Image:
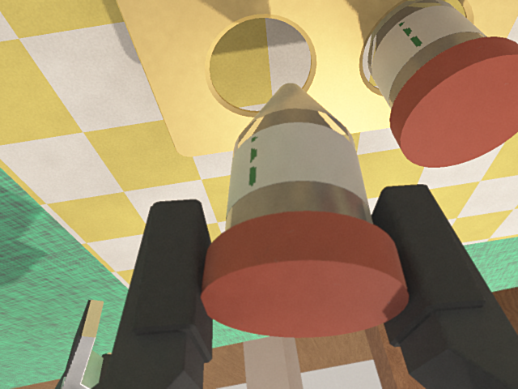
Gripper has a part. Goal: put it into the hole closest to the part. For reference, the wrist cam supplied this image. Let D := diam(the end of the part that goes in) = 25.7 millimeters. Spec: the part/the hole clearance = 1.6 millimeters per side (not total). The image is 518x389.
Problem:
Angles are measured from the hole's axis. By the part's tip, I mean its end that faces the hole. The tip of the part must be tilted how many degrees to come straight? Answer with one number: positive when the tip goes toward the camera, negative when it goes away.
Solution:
+2°
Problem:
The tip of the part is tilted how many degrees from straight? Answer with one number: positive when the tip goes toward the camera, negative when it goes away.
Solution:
-2°
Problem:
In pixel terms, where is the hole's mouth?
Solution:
x=261, y=72
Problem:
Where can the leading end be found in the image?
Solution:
x=289, y=93
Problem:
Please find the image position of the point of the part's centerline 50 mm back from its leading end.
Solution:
x=299, y=275
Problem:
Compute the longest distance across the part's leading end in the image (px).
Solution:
25 px
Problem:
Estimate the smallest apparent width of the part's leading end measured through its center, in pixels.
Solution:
21 px
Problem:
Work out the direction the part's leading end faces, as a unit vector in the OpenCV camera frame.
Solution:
[0.02, -0.78, 0.63]
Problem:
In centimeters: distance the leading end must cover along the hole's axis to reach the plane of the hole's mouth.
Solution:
1.24 cm
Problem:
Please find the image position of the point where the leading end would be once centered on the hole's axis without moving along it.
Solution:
x=267, y=98
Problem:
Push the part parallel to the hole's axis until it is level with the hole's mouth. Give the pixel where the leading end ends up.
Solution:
x=282, y=67
